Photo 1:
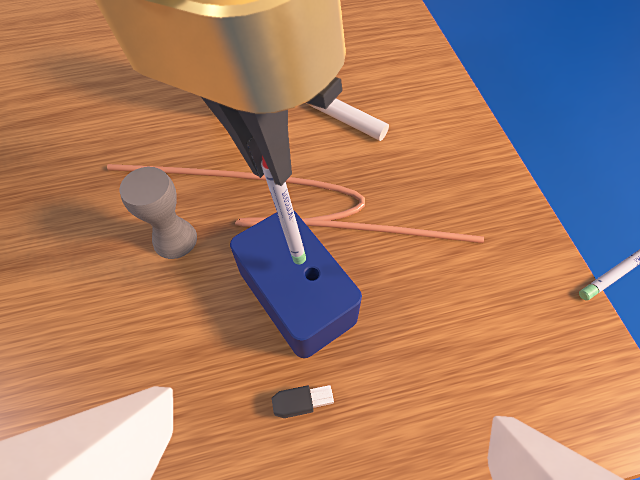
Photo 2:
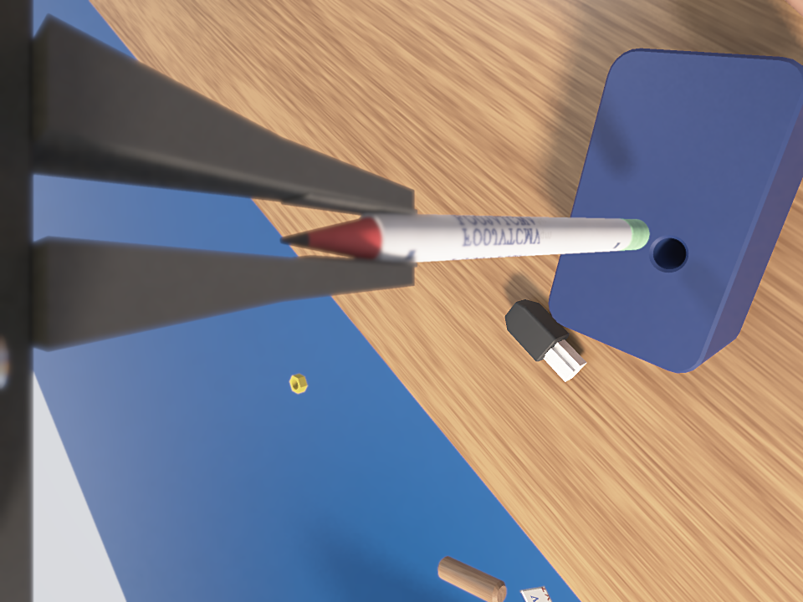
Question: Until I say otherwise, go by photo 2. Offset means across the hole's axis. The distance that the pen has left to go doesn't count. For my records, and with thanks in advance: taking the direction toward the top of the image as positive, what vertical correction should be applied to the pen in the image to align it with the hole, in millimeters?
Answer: -8.3 mm
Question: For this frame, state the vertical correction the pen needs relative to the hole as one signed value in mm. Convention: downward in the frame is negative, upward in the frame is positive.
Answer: -8.3 mm
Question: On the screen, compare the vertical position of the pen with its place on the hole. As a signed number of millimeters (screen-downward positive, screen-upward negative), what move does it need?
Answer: +8.3 mm
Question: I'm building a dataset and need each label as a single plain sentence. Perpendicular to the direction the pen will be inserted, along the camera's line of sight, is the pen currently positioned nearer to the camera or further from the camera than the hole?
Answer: It is positioned further from the camera.
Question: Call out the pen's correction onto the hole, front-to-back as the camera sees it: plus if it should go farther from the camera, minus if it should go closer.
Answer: -1.7 mm
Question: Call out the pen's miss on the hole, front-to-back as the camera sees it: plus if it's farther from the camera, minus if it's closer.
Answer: +1.7 mm
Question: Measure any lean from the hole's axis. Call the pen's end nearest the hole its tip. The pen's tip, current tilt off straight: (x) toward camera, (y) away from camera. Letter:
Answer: x
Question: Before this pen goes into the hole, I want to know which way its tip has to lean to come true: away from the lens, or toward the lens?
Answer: Away from the lens
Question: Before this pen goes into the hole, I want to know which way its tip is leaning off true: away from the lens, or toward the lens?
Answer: Toward the lens
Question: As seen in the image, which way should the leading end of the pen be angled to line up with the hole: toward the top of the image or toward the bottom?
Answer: top
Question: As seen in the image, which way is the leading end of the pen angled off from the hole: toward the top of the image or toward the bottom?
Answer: bottom
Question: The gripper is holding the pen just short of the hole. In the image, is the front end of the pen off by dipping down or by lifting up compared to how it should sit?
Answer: down
